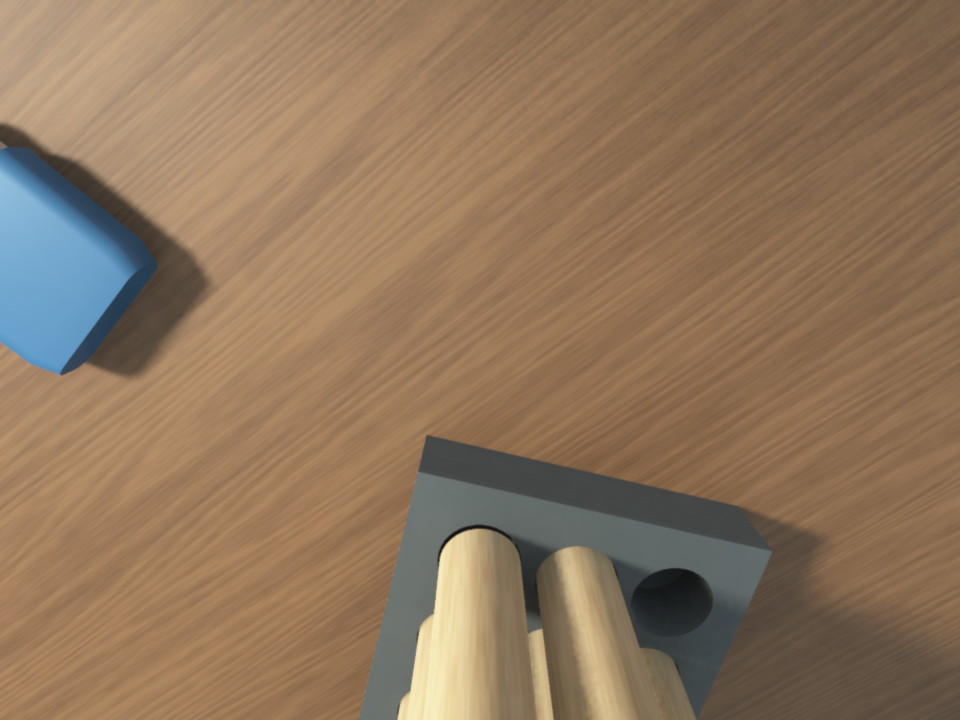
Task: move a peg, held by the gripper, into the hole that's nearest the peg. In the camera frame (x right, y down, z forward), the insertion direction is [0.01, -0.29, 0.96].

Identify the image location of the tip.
[480, 564]
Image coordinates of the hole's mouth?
[479, 561]
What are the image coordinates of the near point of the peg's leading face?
[480, 529]
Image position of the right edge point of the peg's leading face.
[520, 564]
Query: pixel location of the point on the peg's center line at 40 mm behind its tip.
[480, 711]
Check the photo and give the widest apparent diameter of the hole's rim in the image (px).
84 px
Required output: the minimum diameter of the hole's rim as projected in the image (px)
71 px
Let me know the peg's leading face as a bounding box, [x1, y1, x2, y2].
[439, 529, 519, 598]
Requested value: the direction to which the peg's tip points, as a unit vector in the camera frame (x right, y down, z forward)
[0.00, -0.28, 0.96]
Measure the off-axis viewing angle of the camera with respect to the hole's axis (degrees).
35 degrees
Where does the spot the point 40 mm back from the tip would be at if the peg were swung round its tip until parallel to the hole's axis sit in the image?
[477, 713]
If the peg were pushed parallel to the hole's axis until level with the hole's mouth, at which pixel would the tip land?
[480, 561]
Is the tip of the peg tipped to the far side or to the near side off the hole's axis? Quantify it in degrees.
0 degrees
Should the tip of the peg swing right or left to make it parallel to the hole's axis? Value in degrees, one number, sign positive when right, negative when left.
1
